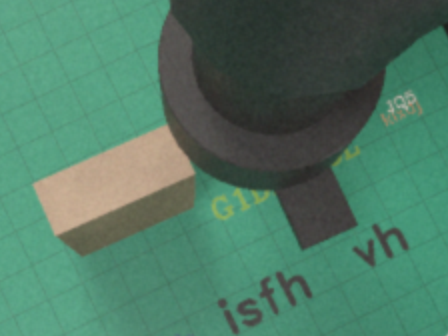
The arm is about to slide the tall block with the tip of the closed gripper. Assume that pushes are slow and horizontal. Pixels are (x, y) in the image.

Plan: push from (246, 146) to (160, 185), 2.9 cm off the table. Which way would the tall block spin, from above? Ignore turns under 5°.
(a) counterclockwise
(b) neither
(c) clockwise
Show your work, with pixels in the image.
In the image, it goes mostly left.
The center of mass is at (122, 196). Projected to the push's height, it's at (124, 201).
The push's line passes through the center of mass.
Pushing left, through the center of mass, slides it with almost no turn.
Answer: b
